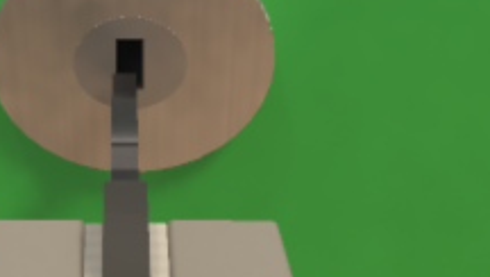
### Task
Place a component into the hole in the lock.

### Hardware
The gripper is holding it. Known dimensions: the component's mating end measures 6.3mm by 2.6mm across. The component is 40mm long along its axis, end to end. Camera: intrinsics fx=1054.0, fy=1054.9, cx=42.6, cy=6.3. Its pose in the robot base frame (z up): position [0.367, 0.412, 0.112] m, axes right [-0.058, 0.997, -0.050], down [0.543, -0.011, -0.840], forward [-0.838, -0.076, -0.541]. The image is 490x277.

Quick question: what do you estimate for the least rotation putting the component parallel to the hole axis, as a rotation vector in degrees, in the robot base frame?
[0, 0, 0]
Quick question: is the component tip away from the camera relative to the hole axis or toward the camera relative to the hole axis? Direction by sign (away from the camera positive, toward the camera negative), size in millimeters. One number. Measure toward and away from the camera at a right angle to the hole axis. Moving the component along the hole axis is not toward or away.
+1.7
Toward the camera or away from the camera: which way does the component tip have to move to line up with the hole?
toward
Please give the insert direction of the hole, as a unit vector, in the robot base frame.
[-1.00, 0.00, 0.00]
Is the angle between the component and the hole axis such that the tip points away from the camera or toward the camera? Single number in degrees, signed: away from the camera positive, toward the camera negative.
0
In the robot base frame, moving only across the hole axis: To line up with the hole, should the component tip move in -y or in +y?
+y
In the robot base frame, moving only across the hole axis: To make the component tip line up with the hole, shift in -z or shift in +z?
+z
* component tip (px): (124, 81)
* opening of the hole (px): (130, 64)
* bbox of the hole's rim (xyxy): [115, 38, 144, 89]
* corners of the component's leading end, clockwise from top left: (112, 74), (136, 74), (136, 88), (112, 88)
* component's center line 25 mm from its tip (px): (126, 251)
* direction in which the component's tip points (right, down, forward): [0.06, -0.54, 0.84]
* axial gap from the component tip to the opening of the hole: 0.8 mm
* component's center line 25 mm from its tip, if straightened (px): (126, 251)
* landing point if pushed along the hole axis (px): (124, 76)
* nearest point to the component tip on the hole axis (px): (130, 68)
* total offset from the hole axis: 1.8 mm
